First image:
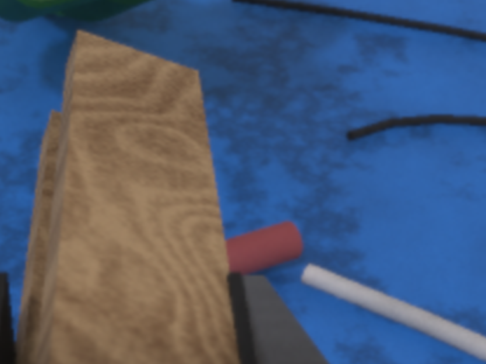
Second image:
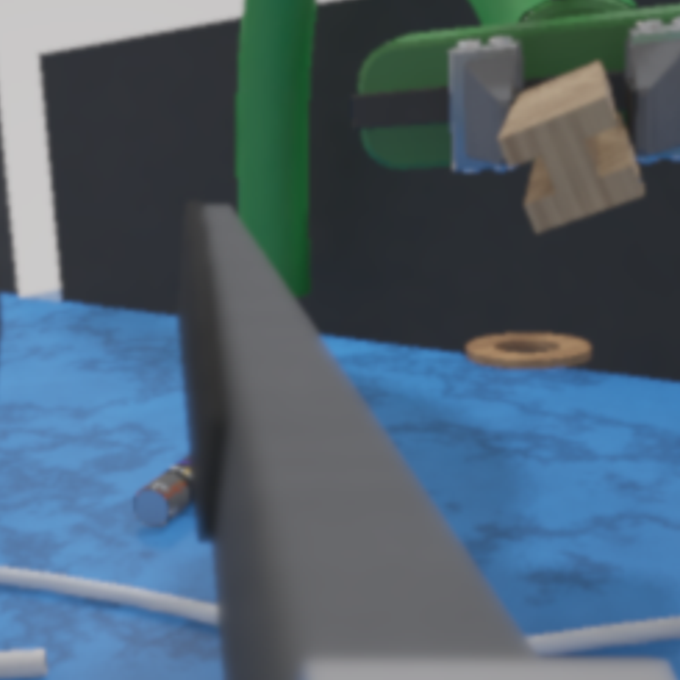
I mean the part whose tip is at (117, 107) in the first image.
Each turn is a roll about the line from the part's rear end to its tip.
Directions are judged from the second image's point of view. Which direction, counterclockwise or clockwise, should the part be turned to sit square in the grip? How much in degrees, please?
19° clockwise
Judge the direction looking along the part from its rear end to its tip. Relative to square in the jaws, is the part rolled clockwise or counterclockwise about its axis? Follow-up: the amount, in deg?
19° clockwise
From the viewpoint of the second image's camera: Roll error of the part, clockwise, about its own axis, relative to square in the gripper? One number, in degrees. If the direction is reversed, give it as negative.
-19
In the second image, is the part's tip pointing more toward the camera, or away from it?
toward
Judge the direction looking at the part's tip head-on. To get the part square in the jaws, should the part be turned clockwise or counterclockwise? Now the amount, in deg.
19° clockwise
